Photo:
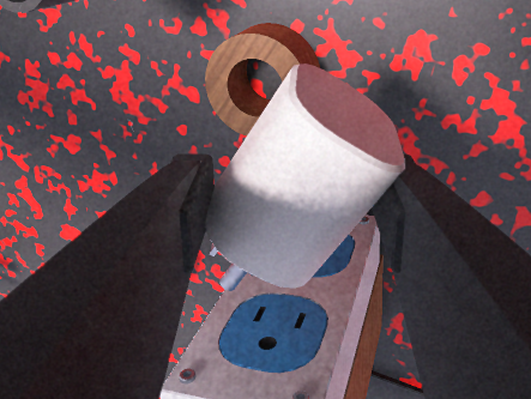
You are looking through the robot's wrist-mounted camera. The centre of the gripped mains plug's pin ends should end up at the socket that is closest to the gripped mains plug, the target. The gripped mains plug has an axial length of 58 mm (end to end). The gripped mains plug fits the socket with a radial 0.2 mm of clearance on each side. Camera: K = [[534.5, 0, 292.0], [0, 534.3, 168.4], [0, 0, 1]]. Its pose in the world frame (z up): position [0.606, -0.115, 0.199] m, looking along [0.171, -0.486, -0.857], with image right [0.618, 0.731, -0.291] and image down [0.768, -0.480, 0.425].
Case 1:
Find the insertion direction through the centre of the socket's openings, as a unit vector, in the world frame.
[0.80, -0.60, 0.00]
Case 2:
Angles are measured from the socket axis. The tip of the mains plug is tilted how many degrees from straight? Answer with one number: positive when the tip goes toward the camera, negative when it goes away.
-11.6°
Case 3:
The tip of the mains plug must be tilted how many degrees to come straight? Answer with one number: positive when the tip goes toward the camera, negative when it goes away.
+11.6°
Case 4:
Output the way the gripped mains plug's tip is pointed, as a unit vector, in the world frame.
[0.30, -0.95, 0.09]
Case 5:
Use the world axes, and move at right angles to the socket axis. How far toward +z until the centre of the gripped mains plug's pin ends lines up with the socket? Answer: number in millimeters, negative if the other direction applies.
-0.1
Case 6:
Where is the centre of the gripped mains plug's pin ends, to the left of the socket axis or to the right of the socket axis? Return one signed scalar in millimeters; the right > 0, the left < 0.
-10.6
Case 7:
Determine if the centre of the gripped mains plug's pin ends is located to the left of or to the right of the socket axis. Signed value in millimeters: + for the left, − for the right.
10.6
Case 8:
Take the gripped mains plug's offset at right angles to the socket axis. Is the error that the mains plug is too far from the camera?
Yes
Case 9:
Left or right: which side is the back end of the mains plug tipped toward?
Right
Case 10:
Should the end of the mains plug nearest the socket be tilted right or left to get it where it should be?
right
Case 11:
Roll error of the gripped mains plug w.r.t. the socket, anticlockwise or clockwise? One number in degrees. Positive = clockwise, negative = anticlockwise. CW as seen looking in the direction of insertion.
-15.6
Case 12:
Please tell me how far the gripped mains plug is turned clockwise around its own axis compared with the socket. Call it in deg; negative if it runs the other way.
-15.6
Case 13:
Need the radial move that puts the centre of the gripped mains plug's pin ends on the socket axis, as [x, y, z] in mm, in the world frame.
[7.0, 9.4, -0.1]
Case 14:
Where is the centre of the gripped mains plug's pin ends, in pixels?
(229, 270)
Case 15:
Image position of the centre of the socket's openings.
(274, 328)
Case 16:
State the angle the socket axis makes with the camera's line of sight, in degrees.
48.3
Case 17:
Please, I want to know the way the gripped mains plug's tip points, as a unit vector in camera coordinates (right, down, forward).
[-0.53, 0.73, 0.44]
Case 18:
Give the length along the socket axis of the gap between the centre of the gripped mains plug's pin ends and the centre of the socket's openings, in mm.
18.8
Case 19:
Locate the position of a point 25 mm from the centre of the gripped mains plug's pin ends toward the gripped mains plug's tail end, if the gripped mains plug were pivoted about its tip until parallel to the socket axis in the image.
(219, 192)
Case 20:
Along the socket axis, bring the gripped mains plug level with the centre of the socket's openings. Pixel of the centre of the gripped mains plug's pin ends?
(236, 322)
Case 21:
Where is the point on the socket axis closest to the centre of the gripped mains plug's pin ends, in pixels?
(269, 275)
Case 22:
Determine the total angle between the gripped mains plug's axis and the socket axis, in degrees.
36.0
